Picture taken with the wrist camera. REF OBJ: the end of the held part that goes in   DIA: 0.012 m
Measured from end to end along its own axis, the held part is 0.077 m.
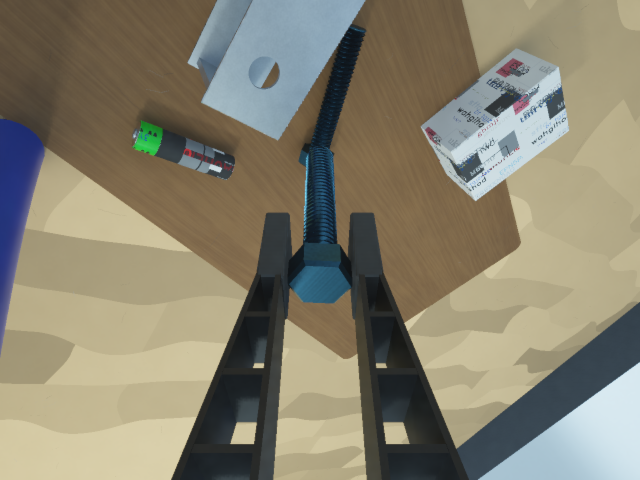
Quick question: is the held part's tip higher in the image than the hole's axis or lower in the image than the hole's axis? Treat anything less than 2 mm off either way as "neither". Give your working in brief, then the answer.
Tip at [320, 157], hole at [264, 73]
Gap along the axis ≈ 9.3 mm
Pushed straight in, it lands at [313, 147]
Its miss has a component of 80.3 px toward the bottom of the picture
Scale that way ≈ 2.24 px/mm
Offset = 80.3 / 2.24 = 35.8 mm
Final answer: Lower

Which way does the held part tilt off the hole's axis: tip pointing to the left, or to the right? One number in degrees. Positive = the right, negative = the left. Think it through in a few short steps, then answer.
Tip at [320, 157]
50 mm back along its center line: [320, 229]
If it were straight, that would be at [367, 224]
The difference has a component of 45.3 px to the left
At about 2.67 px/mm, that's 45.3 / 2.67 = 17.0 mm
Its back end leans asin(17.0 / 50) = 20° that way, so its tip points to the right
Final answer: 20

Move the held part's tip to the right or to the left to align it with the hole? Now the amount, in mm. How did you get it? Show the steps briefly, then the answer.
Tip at [320, 157], hole at [264, 73]
Gap along the axis ≈ 9.3 mm
Pushed straight in, it lands at [313, 147]
Its miss has a component of 44.9 px to the right
Scale that way ≈ 2.28 px/mm
Offset = 44.9 / 2.28 = 19.7 mm
Final answer: 19.7 mm left

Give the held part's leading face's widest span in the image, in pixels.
26

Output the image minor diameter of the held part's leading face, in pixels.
23

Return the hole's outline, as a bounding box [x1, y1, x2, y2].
[248, 56, 279, 89]

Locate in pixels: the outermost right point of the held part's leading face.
[333, 157]
